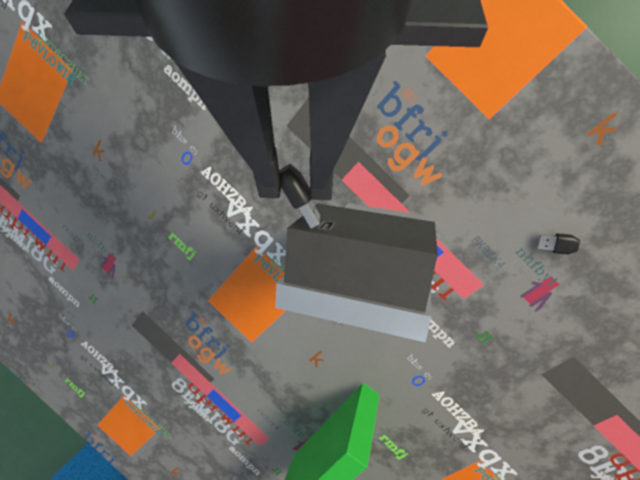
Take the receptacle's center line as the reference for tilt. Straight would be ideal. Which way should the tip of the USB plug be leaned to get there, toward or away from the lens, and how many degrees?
Toward the lens, 5.1°

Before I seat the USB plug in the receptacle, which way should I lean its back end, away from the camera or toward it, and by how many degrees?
Away from the camera, by 5.1 degrees.

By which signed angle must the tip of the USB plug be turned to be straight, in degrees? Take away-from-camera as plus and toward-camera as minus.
-5.1°

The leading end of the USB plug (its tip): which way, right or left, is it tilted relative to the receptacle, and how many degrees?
Right, 33.3°

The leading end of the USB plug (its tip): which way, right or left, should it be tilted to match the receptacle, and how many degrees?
Left, 33.3°

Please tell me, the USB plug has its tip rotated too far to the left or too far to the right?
Too far to the right.

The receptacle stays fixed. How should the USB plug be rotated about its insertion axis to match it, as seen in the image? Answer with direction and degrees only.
clockwise 12.9 degrees

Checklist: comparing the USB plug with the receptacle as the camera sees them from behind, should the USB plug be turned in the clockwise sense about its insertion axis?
Yes

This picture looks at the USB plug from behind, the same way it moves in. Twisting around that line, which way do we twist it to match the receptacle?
Clockwise.

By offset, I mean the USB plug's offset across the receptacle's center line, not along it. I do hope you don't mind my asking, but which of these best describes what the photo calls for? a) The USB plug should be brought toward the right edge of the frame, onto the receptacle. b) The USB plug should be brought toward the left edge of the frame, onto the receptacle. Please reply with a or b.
a

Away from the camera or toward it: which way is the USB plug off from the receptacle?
toward
